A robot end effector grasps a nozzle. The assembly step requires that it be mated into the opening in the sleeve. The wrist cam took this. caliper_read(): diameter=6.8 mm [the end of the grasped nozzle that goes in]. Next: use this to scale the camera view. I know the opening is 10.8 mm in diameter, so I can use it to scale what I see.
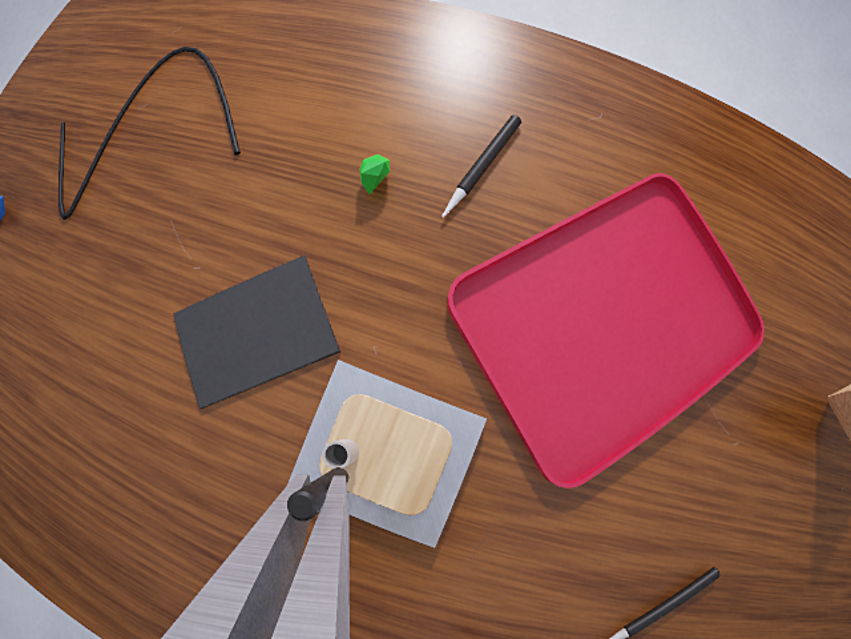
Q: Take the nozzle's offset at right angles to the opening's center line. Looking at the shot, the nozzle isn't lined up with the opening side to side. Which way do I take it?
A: Left
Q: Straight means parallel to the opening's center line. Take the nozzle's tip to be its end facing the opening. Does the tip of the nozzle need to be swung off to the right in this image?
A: Yes.
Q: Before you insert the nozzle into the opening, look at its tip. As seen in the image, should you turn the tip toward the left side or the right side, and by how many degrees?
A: The right side, 2 degrees
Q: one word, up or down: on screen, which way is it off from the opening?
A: down
